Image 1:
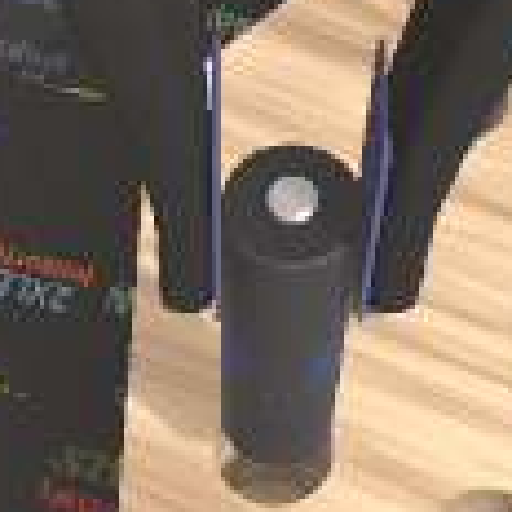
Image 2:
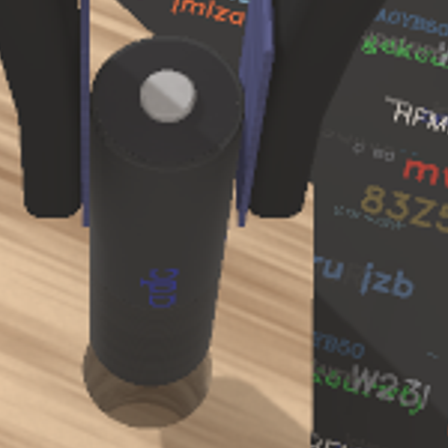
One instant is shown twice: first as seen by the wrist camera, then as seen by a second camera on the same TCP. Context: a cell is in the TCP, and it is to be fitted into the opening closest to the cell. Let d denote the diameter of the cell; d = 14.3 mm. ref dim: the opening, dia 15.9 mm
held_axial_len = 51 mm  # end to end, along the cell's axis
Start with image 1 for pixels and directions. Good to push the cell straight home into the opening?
Yes. It's lined up and straight, so guide it straight in.
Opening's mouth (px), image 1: (274, 450)
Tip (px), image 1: (276, 415)
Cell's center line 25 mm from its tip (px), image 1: (283, 322)
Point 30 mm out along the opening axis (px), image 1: (281, 346)
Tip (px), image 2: (150, 331)
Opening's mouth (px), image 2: (147, 368)
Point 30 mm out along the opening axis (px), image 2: (156, 255)
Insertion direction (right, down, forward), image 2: [0.00, 0.34, 0.94]
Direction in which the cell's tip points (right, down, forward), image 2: [0.00, 0.34, 0.94]
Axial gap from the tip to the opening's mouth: 11 mm
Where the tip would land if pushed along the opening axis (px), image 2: (147, 368)
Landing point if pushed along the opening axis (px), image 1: (274, 450)
